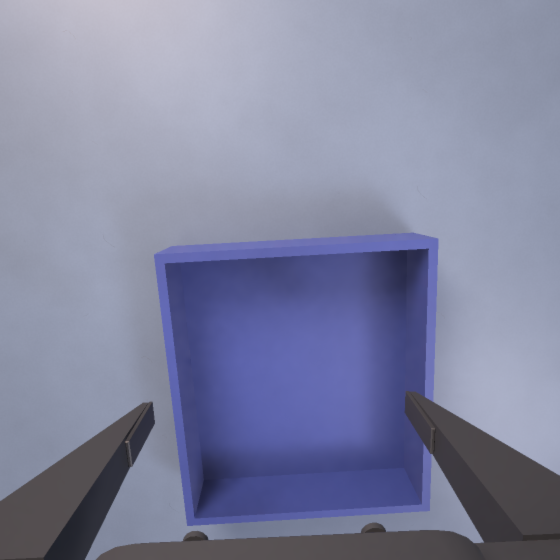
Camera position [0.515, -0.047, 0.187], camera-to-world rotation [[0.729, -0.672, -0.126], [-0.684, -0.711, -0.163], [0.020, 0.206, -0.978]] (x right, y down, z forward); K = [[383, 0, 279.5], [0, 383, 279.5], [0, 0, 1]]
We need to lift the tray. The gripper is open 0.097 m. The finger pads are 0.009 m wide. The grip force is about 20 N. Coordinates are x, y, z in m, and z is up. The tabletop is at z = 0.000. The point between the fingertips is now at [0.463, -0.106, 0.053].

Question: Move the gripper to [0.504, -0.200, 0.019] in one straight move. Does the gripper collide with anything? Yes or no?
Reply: No

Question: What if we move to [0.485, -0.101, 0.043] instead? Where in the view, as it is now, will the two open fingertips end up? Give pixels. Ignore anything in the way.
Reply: [189, 357] and [430, 347]

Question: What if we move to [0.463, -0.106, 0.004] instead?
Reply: [182, 360] and [372, 352]

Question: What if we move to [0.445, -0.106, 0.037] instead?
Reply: [136, 418] and [360, 409]
